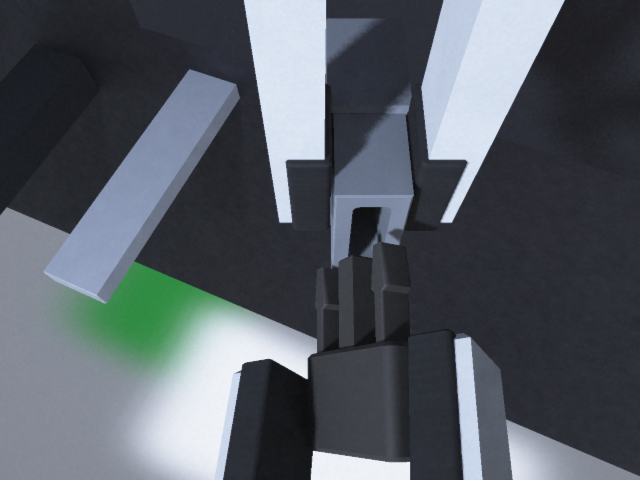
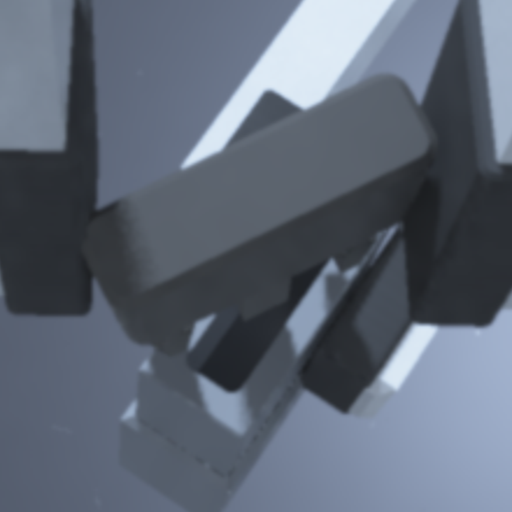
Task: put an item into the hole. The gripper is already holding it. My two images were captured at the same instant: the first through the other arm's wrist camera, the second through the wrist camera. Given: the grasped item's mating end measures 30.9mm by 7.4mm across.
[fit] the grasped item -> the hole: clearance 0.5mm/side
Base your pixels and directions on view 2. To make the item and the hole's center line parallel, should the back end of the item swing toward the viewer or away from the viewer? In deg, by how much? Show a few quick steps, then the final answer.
Leading end at x=253, y=286
30 mm back along its center line: x=255, y=226
If it were straight, that would be at x=286, y=182
The difference has a component of 48.2 px toward the viewer
At about 8.55 px/mm, that's 48.2 / 8.55 = 5.6 mm
Its back end leans asin(5.6 / 30) = 11° that way, so its leading end points away from the viewer
Final answer: away, 11 deg
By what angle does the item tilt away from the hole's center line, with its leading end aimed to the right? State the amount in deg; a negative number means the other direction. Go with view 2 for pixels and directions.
3
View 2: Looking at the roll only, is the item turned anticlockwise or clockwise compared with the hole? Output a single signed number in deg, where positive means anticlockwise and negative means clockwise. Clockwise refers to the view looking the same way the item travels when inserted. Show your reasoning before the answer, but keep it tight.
Across its leading end, its midline runs from x=157, y=333 to x=349, y=239
Matched to the hole, that would run from x=193, y=374 to x=311, y=199
So it's rolled about 30° clockwise
Final answer: -30
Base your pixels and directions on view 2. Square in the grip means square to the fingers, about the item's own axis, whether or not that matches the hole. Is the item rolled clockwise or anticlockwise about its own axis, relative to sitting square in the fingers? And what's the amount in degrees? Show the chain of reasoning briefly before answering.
Across its leading end, its midline runs from x=157, y=333 to x=349, y=239
Square in the fingers, that would run from x=146, y=285 to x=360, y=287
So it's rolled about 27° anticlockwise
Final answer: anticlockwise, 27 deg
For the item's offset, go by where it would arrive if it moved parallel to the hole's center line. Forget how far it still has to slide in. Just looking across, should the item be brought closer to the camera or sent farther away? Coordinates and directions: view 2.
farther away
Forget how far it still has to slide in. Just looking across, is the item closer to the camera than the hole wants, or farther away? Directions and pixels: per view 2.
closer
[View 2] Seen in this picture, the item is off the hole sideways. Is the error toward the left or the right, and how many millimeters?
Toward the left, 2.6 mm
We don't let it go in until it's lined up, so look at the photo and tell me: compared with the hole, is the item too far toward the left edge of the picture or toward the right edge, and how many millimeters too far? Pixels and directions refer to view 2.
Toward the left edge, 2.6 mm
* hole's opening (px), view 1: x=366, y=243
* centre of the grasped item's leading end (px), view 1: x=358, y=259
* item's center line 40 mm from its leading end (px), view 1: x=361, y=435
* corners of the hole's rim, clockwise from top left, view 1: x=352, y=207, x=392, y=207, x=377, y=272, x=346, y=272
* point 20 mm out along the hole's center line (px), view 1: x=370, y=323
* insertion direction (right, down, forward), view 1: [0.00, -0.88, 0.48]
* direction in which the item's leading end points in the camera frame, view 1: [0.00, -0.96, 0.30]
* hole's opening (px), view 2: x=274, y=286
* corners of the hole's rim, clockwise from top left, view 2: x=311, y=181, x=362, y=213, x=234, y=398, x=181, y=362
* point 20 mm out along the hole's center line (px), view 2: x=297, y=223
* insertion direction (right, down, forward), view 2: [-0.05, 0.30, 0.95]
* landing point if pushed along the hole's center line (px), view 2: x=250, y=294
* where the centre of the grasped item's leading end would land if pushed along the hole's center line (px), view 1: x=357, y=248
